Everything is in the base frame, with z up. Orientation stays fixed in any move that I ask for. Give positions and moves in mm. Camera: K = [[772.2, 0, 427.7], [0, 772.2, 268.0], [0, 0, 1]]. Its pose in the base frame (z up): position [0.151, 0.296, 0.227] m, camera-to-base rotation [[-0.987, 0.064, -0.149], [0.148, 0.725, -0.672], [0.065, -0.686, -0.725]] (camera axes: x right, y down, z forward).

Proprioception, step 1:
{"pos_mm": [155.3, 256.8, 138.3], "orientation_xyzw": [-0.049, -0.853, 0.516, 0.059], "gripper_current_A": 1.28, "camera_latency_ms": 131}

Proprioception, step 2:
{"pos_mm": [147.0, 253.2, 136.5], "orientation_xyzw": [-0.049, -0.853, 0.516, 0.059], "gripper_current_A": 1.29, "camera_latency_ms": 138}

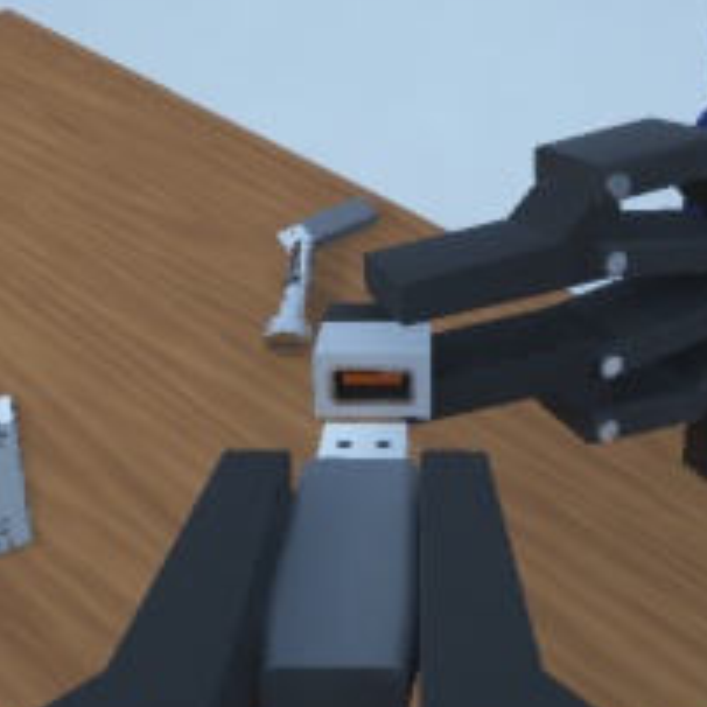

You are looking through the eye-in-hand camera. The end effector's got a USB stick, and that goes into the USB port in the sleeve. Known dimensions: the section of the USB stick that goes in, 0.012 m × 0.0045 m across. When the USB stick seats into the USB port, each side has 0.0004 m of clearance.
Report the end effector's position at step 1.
[155.3, 256.8, 138.3]

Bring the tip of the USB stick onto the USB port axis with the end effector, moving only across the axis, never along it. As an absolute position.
[147.0, 253.2, 136.5]
